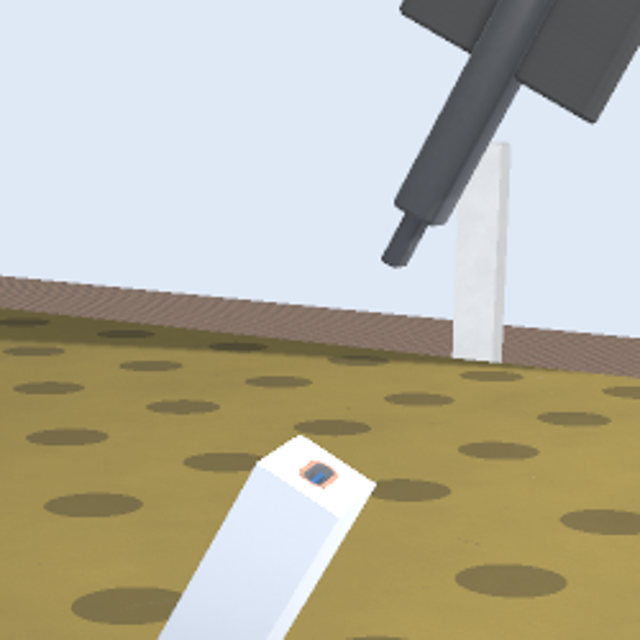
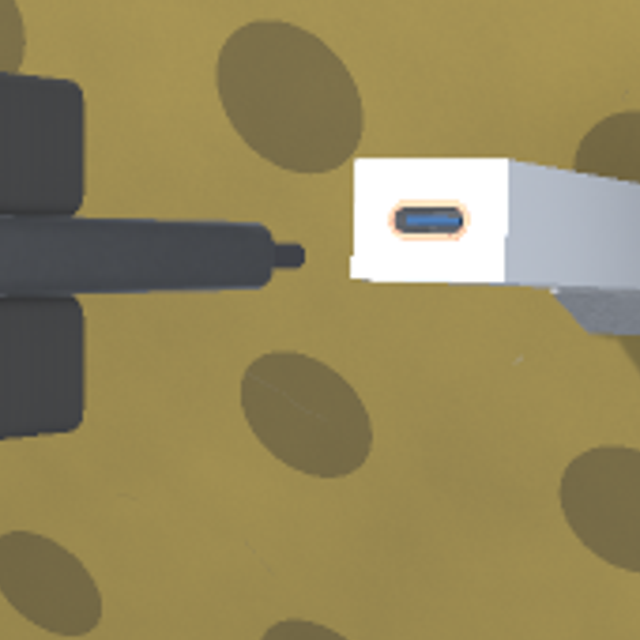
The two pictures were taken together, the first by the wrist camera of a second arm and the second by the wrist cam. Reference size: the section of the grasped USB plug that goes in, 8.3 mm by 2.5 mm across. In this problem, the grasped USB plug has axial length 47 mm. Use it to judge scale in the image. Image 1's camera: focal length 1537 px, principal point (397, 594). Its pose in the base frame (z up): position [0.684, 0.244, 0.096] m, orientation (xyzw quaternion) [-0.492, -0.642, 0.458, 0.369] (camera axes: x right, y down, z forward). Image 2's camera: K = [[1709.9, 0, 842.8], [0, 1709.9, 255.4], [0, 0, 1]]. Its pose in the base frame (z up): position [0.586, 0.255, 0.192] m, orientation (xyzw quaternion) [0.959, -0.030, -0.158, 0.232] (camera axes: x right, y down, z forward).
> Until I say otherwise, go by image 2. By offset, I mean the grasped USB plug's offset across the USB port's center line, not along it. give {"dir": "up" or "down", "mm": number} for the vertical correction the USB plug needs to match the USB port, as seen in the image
{"dir": "up", "mm": 4.9}
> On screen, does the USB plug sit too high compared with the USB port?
No
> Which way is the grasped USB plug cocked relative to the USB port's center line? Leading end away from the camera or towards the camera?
Towards
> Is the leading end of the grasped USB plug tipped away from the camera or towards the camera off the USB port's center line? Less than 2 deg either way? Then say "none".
Towards
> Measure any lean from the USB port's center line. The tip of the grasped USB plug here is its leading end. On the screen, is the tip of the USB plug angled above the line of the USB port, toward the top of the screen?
Yes
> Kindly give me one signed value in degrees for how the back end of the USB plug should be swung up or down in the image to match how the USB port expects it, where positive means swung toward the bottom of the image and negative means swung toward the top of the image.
-3°
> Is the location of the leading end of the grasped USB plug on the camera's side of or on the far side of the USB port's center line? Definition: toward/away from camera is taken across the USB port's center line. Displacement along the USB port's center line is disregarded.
Camera's side
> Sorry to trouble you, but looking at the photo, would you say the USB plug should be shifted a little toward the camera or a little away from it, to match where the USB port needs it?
away
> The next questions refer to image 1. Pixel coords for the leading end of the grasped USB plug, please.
(393, 263)
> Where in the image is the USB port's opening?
(319, 474)
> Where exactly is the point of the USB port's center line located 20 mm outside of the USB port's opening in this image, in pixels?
(389, 353)
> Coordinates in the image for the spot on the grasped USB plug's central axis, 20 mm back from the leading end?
(468, 122)
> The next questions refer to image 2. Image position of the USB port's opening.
(428, 220)
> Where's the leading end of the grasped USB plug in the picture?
(271, 255)
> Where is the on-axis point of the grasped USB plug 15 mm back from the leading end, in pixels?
(147, 255)
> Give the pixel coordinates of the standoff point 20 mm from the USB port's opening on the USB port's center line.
(318, 208)
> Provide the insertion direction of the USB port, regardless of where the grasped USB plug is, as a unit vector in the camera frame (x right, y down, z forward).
[0.32, 0.04, 0.95]
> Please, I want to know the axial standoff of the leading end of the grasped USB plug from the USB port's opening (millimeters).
31.3
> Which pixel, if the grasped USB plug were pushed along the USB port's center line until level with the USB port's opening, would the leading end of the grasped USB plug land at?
(452, 267)
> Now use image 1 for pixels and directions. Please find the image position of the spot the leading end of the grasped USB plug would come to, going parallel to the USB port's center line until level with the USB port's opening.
(281, 459)
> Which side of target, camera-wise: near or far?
Near.
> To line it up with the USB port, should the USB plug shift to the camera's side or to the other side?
the other side
